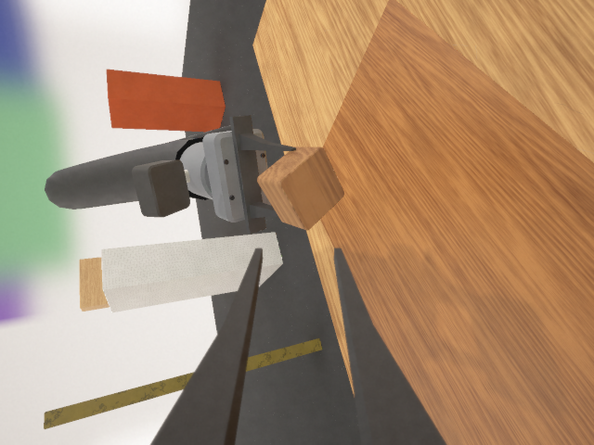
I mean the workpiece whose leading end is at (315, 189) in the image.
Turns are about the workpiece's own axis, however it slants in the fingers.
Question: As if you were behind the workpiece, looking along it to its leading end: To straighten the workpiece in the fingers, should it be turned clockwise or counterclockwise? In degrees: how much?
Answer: 25 degrees counterclockwise

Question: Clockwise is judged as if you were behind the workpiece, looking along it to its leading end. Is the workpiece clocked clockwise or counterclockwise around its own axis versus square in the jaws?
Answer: clockwise
